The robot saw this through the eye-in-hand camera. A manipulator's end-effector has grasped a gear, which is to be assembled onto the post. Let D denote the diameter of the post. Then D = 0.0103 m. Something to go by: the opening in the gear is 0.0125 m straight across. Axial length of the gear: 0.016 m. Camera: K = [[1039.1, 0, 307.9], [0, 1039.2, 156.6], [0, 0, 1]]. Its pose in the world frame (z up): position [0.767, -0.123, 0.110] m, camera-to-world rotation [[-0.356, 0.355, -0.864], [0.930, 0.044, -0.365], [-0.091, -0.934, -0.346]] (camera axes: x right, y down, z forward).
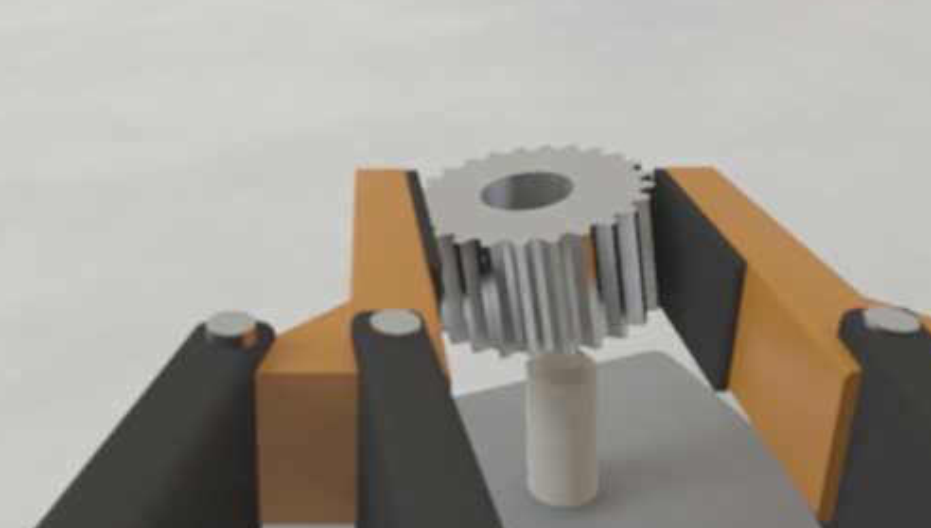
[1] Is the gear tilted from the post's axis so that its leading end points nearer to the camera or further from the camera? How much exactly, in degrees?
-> 1° further
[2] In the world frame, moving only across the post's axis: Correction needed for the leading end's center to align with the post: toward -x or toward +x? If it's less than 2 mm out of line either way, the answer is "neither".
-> -x
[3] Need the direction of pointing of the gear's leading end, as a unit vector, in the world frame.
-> [-0.04, 0.10, -0.99]
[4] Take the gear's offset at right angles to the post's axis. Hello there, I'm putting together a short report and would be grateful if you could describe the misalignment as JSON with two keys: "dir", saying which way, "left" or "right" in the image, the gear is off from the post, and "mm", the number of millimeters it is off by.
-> {"dir": "left", "mm": 2.8}
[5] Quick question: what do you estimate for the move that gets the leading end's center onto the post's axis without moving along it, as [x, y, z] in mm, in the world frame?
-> [-2.8, 2.3, 0.0]
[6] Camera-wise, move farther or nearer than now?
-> Farther
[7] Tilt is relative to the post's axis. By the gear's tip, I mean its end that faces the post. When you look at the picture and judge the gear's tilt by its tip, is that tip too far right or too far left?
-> The tip is too far right.
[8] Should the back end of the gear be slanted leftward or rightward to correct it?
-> It should be slanted rightward.
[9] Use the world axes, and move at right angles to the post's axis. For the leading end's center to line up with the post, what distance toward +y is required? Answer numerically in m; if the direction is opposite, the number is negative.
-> 0.0023
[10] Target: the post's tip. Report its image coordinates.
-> (561, 355)
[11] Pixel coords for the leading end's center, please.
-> (540, 295)
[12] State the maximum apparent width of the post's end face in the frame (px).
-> 49
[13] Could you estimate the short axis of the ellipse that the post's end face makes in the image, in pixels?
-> 25
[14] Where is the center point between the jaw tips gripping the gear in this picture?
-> (530, 223)
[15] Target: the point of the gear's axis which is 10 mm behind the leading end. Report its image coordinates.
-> (532, 230)
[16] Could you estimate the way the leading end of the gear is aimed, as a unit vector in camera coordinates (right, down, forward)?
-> [0.19, 0.92, 0.34]
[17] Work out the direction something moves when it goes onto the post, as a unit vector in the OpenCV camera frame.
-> [0.09, 0.93, 0.35]
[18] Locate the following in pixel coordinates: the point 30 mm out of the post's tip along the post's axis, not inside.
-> (559, 161)
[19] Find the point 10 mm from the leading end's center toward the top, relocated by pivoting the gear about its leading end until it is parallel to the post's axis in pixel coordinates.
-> (539, 229)
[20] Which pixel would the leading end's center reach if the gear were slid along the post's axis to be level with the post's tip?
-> (541, 364)
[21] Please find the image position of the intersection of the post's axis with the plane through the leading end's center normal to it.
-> (560, 287)
